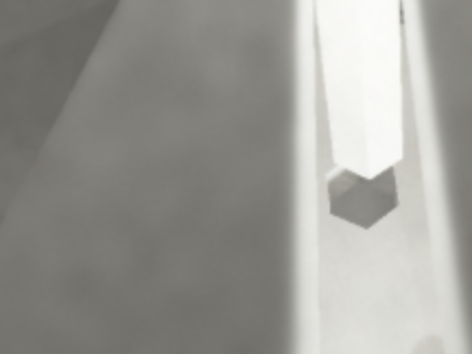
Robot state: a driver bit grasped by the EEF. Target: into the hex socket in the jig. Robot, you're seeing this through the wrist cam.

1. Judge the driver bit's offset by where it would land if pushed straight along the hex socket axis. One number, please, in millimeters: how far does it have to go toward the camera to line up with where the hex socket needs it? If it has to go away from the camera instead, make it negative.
-0.6 mm

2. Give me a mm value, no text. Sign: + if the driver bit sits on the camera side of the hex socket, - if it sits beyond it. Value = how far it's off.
0.6

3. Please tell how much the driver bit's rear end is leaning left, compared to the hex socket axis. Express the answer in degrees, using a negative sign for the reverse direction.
+1

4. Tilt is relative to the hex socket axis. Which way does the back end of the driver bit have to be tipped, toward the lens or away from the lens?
Toward the lens

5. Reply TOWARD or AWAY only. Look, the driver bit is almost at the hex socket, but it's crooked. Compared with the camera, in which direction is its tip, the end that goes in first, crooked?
TOWARD

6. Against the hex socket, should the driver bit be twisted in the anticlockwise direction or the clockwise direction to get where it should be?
anticlockwise

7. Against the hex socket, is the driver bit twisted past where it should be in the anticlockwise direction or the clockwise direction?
clockwise

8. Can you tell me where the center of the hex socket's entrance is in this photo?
(362, 189)

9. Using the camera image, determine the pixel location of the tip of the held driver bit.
(367, 143)

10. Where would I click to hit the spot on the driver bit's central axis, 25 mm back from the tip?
(358, 14)

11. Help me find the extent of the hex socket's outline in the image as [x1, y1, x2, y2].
[326, 153, 398, 227]

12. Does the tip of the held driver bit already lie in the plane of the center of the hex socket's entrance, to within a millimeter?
No

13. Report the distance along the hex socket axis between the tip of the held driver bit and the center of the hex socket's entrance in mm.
14.4 mm

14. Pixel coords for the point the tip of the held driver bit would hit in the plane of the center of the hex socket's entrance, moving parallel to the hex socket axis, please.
(369, 195)
